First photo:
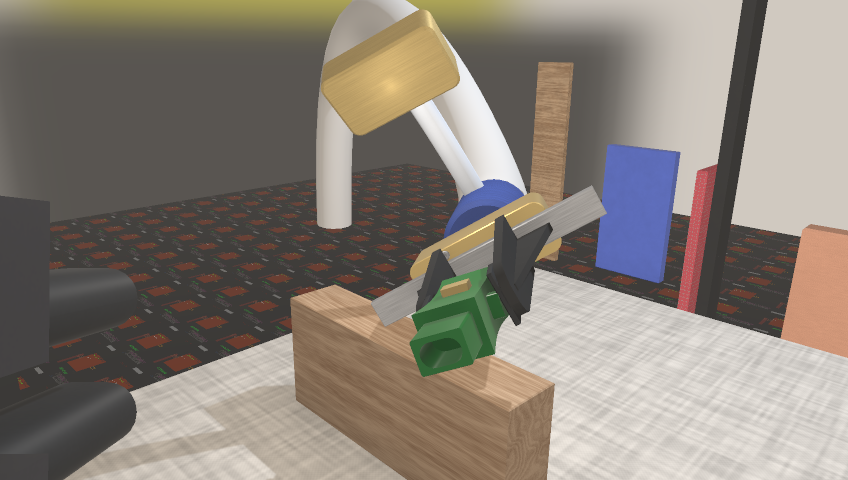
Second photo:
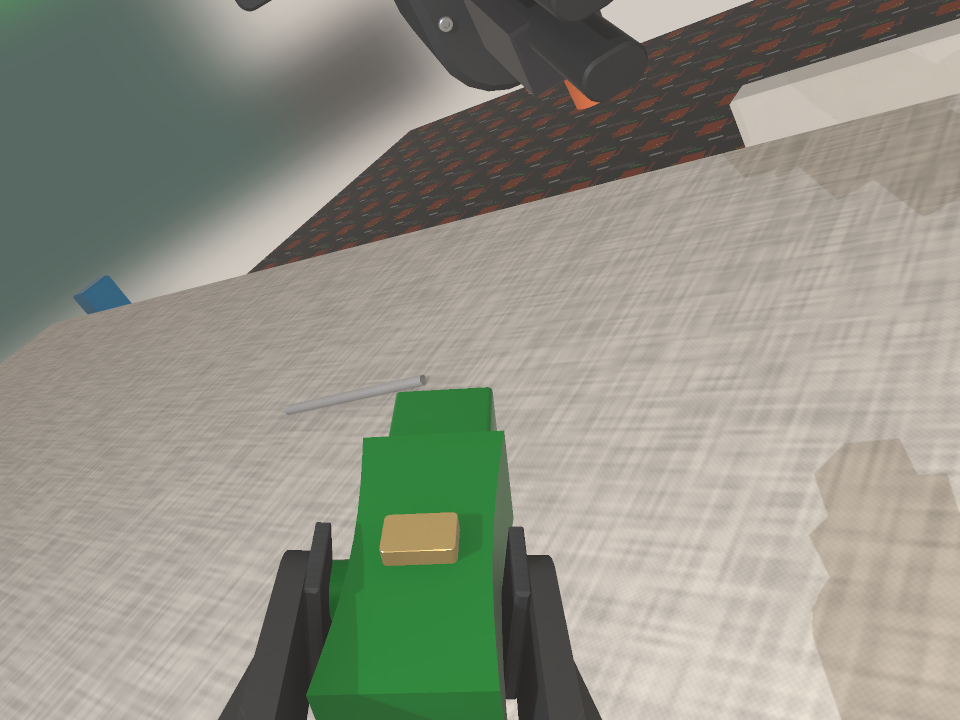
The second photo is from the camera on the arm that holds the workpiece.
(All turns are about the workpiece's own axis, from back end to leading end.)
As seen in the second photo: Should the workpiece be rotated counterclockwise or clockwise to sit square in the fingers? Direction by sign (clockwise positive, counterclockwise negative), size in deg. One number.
9
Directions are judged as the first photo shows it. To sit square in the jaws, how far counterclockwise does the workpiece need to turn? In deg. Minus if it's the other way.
9
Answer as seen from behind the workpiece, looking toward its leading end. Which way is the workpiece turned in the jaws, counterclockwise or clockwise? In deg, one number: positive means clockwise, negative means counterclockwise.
-9
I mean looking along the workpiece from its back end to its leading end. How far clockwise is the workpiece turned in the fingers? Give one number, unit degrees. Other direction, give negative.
-9
